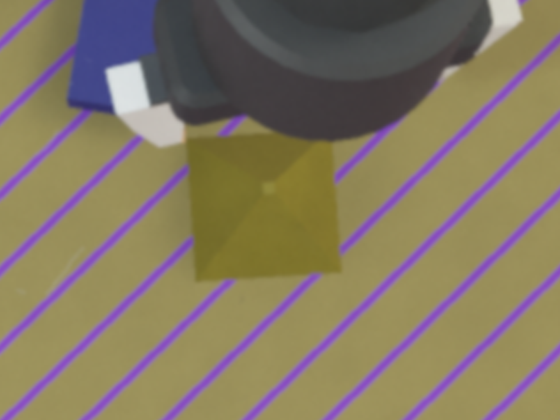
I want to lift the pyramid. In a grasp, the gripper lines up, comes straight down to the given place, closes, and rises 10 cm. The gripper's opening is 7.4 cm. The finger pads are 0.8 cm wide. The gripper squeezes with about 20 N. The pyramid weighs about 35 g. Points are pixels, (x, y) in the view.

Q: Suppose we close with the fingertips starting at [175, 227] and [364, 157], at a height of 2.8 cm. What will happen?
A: It slips out of the fingers as they lift.
